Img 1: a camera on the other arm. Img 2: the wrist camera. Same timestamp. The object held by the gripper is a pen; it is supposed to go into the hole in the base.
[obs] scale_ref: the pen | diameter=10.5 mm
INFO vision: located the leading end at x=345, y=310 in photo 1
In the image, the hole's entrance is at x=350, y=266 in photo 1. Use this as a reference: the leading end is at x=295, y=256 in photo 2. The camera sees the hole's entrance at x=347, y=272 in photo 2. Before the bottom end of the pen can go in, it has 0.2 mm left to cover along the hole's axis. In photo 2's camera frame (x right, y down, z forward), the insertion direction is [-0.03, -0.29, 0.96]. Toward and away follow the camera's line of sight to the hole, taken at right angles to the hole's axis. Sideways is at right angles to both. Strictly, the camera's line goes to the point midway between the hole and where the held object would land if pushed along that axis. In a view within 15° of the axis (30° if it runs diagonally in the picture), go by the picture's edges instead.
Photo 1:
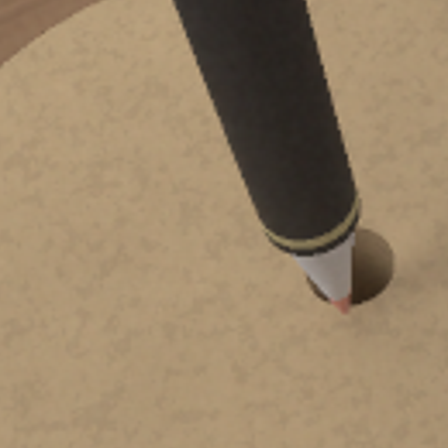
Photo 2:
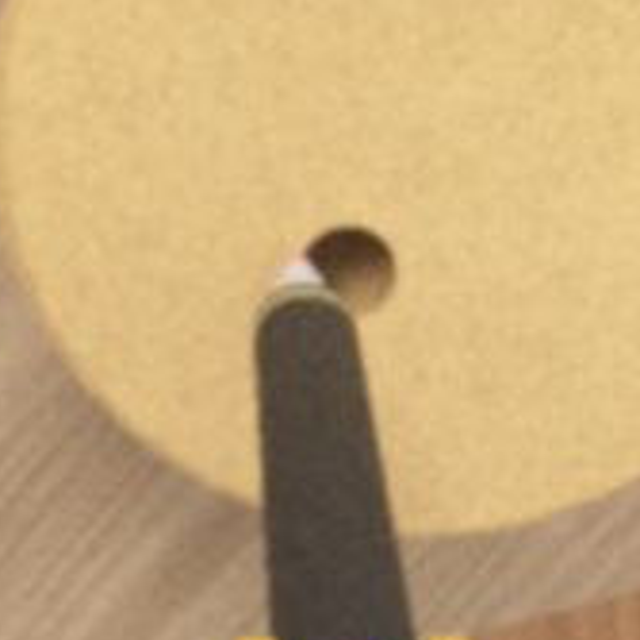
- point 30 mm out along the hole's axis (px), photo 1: x=307, y=121
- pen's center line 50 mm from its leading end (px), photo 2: x=319, y=452
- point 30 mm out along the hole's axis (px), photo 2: x=370, y=383
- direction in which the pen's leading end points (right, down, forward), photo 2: [-0.02, -0.28, 0.96]
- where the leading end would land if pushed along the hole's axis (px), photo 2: x=295, y=255
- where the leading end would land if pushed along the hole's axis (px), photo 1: x=345, y=310
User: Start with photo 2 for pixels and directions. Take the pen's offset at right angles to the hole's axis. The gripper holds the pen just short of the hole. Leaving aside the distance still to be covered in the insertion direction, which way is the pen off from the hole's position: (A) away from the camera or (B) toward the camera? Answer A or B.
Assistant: B
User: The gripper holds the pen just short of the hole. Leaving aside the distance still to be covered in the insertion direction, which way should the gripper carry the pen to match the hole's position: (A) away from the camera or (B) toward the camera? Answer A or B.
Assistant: A
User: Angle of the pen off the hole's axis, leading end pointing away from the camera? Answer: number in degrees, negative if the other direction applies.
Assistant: 1
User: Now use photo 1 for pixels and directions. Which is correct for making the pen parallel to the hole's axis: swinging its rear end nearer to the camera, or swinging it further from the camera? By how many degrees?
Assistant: 0°
